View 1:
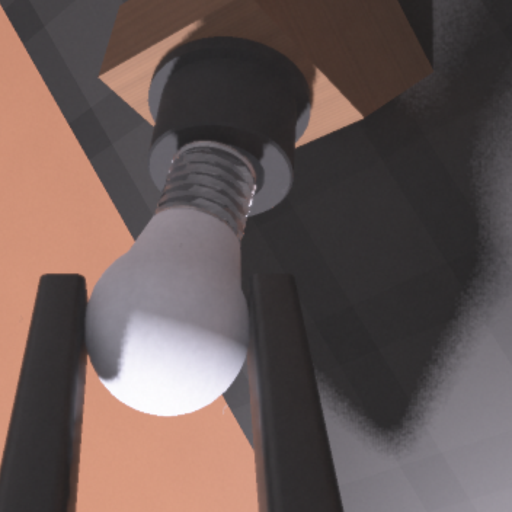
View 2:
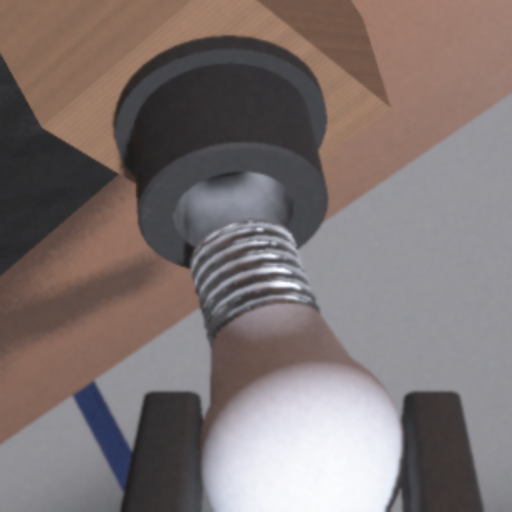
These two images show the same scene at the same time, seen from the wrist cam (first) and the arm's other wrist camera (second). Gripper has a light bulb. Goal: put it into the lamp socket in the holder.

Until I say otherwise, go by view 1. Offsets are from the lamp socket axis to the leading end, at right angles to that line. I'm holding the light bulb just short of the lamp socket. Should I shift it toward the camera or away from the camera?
I should shift it away from the camera.
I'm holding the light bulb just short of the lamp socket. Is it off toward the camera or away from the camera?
It's off toward the camera.
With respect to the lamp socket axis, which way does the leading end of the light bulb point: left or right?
right
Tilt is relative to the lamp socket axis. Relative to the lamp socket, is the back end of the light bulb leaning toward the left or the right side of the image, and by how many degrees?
Toward the left side, 7 degrees
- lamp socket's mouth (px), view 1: (219, 173)
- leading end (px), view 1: (215, 168)
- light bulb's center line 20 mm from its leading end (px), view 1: (177, 293)
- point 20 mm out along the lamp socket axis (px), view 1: (202, 297)
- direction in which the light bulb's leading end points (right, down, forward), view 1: [0.27, -0.64, 0.72]
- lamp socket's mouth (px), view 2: (234, 214)
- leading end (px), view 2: (241, 253)
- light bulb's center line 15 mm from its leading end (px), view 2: (276, 366)
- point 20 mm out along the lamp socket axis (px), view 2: (256, 371)
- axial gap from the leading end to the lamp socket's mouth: 2.4 mm
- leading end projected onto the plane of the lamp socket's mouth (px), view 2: (239, 236)
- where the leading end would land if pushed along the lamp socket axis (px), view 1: (217, 155)
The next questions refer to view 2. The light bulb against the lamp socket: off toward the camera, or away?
away
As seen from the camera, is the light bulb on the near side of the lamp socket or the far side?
far
